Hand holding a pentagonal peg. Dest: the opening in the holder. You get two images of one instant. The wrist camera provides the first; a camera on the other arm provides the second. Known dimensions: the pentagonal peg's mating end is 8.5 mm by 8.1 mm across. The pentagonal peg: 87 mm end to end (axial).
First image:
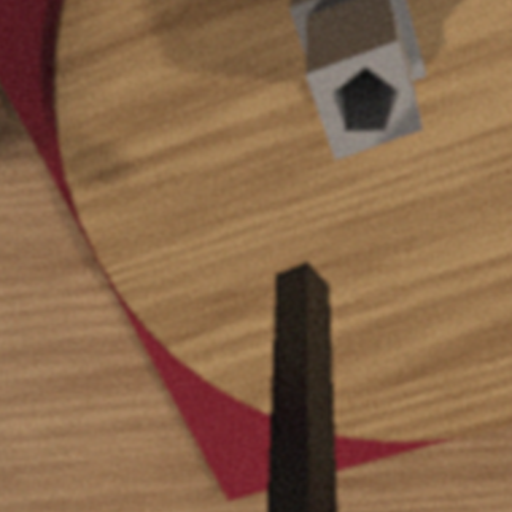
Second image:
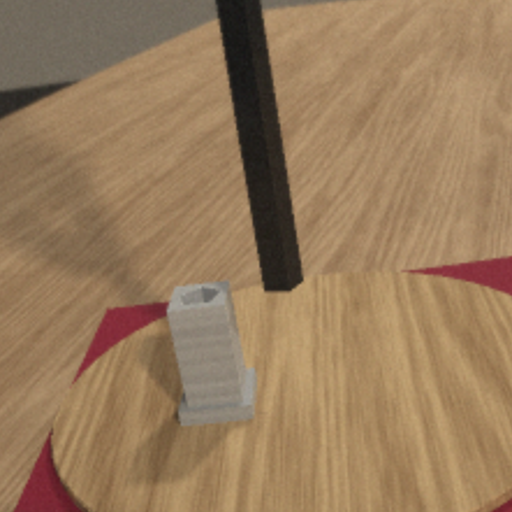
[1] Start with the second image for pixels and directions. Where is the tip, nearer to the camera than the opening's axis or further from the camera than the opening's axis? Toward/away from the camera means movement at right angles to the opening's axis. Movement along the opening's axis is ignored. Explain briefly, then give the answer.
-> The second image: tip at (281, 284), opening at (198, 295)
The first image: tip at (301, 287), opening at (365, 102)
Let g be the gap along the axis, d the offset away from the second image's camera, and s the offset to the right in the second image
s ≈ 17.6 mm
In the second image it looks -1.1 mm out along the axis: 0.92 g + 0.39 d - 0.02 s = -1.1
In the first image it looks -12.7 mm across the axis (right is positive): 0.94 d + 0.33 s = -12.7
Solving: g = 7.5 mm, d = -19.7 mm
Answer: Nearer
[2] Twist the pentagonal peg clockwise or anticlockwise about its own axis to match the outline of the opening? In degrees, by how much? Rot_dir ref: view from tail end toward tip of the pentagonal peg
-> Anticlockwise, 14 degrees
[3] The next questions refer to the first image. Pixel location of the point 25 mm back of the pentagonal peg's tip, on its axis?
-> (300, 381)
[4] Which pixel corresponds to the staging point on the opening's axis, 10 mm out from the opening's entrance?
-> (368, 131)
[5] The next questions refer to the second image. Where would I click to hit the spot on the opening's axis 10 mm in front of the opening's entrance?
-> (190, 254)
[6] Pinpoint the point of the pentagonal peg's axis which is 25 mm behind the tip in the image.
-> (262, 164)
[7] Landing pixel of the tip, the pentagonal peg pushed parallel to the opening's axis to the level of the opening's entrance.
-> (287, 318)
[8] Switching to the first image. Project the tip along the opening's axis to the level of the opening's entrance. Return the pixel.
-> (301, 262)
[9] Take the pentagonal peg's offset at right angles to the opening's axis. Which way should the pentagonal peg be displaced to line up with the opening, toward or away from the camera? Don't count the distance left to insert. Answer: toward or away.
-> toward
